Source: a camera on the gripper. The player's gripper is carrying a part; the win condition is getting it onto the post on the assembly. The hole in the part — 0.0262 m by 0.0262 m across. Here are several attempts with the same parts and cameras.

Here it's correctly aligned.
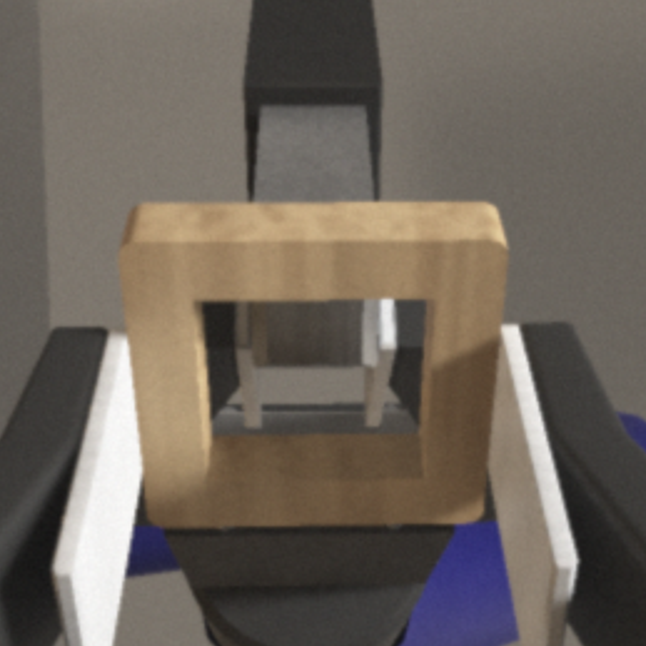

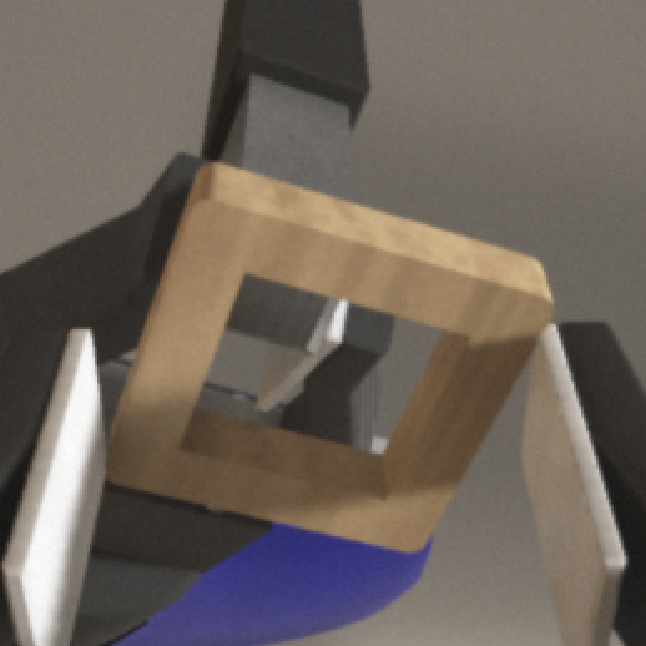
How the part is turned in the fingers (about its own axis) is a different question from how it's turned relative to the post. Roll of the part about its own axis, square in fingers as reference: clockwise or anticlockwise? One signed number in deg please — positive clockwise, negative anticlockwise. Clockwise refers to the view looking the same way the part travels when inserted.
+19.7
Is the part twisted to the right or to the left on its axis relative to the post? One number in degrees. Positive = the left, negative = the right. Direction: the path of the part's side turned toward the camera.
+0.7
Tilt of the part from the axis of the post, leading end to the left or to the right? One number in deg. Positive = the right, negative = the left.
-0.3
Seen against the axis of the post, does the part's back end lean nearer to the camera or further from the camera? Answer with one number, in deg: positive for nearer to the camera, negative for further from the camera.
-0.1
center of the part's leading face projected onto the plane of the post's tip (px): [318, 308]
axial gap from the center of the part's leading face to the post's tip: 8.9 mm

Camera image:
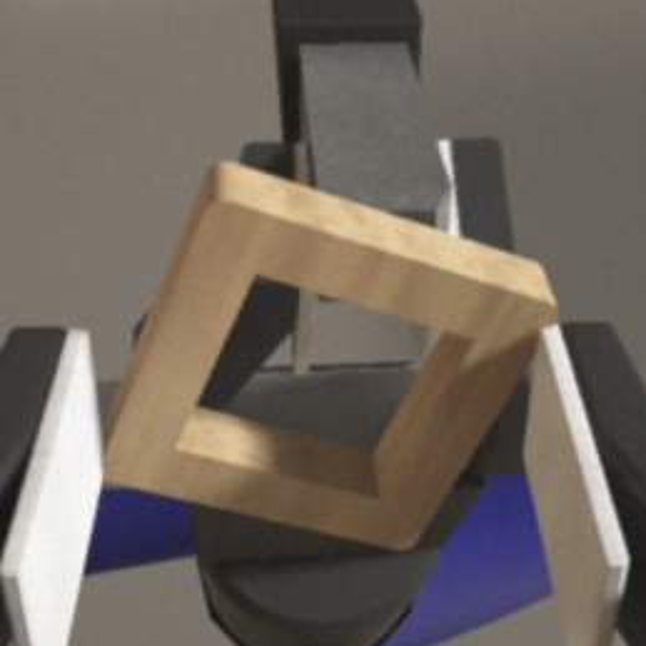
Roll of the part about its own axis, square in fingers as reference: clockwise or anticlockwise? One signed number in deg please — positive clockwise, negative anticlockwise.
+22.6
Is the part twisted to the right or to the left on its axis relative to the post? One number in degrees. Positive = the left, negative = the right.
-22.5
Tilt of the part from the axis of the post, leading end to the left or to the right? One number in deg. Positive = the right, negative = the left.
+0.2
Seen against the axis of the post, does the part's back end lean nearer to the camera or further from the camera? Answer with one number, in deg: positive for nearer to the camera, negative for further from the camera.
-1.4
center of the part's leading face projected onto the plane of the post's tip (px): [315, 322]
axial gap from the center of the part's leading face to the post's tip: 5.8 mm

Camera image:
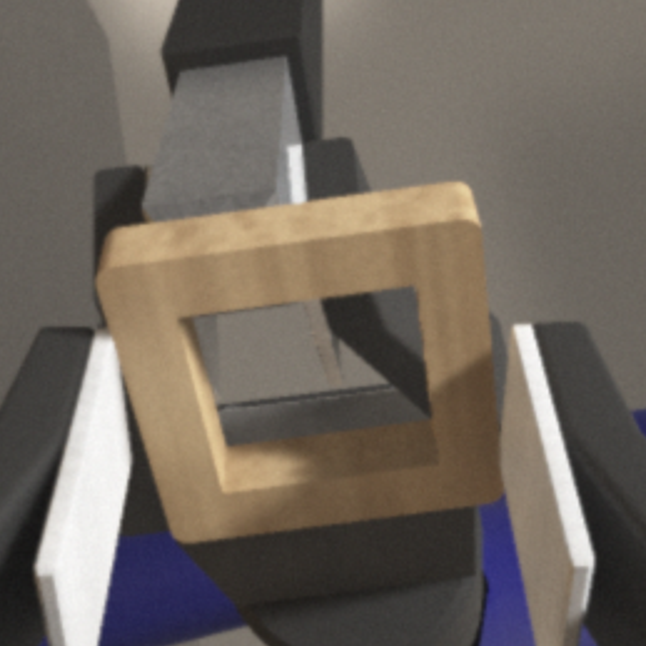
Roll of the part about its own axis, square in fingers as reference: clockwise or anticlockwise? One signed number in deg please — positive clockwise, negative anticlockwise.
-8.3
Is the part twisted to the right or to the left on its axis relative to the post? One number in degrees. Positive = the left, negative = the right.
-0.5
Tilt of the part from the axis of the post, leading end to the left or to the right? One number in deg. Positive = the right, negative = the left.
-1.6
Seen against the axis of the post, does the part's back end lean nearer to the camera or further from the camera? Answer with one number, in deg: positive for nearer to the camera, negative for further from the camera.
-2.9
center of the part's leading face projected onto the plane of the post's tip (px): [313, 333]
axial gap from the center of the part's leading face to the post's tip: 3.8 mm

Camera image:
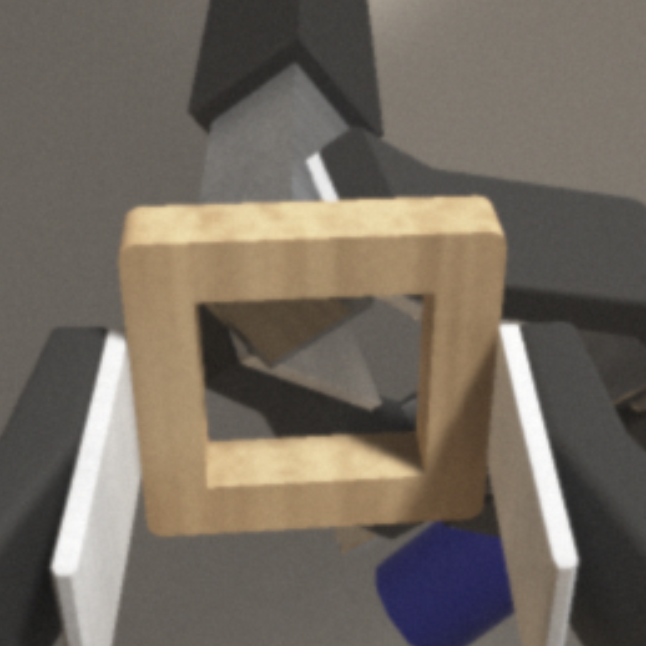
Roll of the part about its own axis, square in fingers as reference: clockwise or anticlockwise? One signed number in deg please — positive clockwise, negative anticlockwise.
0.0
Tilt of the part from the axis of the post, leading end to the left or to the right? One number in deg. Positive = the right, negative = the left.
-3.3
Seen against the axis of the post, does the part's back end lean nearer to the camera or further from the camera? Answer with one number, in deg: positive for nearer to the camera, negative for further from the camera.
+1.4
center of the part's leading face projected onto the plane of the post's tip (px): [312, 343]
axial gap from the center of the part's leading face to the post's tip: 1.7 mm

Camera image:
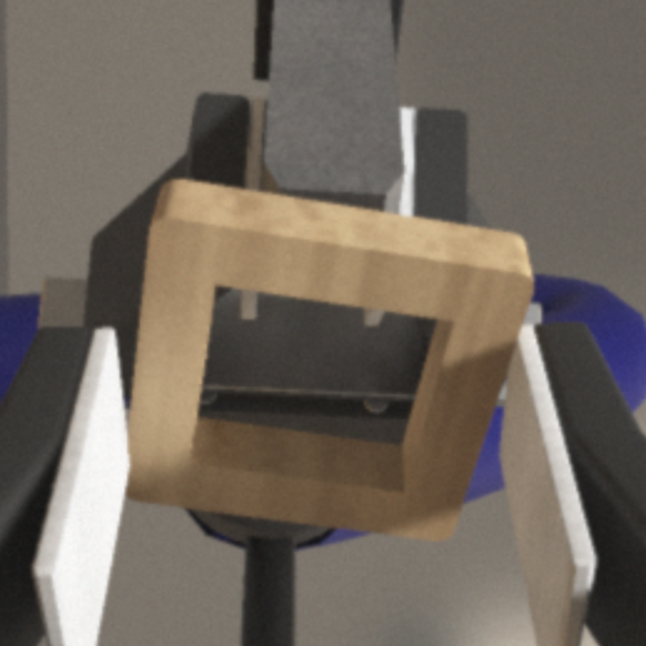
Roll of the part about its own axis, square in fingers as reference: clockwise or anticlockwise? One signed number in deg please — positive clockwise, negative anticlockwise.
+9.9
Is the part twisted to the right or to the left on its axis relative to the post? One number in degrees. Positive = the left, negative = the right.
-5.7
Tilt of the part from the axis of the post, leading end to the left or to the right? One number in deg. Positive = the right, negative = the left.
+1.3
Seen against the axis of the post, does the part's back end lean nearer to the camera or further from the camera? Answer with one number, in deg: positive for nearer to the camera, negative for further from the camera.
+7.0
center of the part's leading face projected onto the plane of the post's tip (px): [317, 318]
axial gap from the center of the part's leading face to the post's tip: 5.6 mm

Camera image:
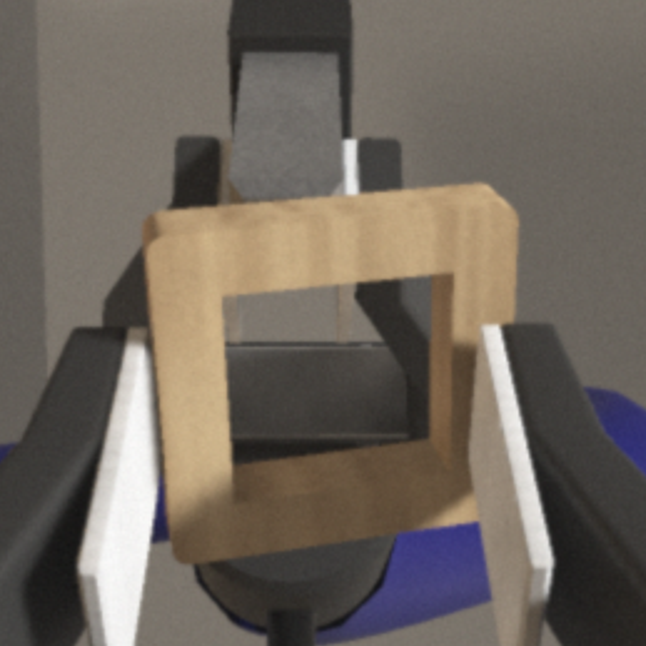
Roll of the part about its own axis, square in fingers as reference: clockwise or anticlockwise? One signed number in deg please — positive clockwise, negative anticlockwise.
-1.1
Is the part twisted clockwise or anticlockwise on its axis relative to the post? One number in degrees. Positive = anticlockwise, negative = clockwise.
+0.4
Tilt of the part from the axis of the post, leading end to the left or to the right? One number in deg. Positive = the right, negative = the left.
-11.3
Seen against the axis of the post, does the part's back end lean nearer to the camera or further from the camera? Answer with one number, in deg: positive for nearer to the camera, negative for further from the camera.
+11.2
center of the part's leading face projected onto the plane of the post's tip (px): [324, 235]
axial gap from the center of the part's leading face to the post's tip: 28.7 mm

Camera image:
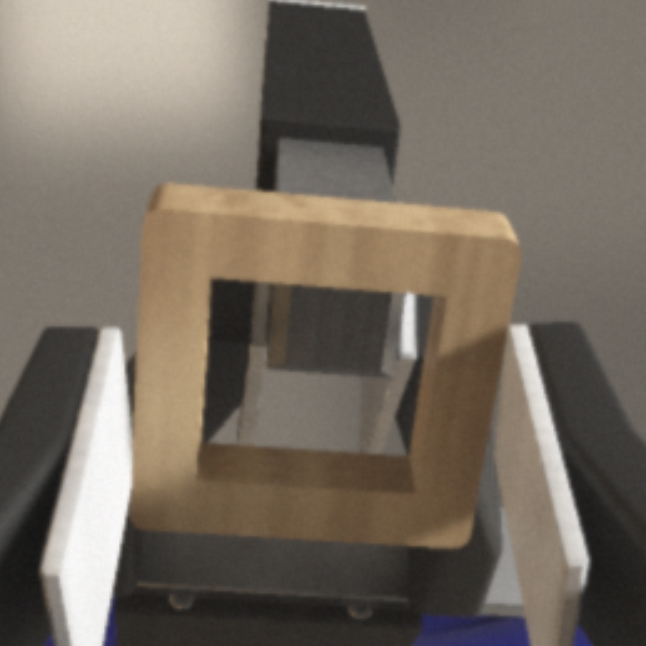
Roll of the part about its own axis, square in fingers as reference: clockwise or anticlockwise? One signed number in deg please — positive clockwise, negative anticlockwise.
+6.0
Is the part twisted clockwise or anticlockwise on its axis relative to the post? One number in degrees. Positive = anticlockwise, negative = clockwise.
0.0
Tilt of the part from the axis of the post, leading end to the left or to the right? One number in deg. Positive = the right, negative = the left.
+0.1
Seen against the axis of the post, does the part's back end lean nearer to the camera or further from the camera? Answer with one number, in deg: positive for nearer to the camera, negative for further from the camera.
-0.2
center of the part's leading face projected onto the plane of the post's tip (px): [315, 353]
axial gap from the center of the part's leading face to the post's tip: 0.8 mm
